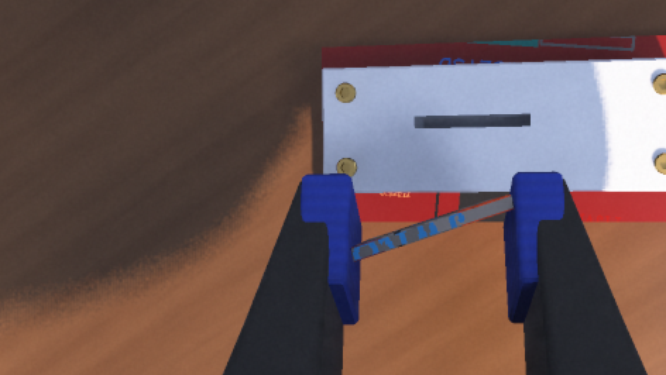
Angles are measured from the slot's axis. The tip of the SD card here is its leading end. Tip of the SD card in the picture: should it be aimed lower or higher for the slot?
higher
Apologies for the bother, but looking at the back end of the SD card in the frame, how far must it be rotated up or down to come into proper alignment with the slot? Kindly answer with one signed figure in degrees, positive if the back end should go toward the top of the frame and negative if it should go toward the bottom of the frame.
-4°
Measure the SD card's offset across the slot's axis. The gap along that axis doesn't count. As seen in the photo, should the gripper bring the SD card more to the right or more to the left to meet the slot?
It should bring it more to the right.
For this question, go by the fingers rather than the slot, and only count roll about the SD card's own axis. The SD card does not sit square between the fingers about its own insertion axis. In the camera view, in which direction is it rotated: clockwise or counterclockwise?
Counterclockwise
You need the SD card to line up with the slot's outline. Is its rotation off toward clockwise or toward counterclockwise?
It's off toward counterclockwise.
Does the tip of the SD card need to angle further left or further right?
Further right
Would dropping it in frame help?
No
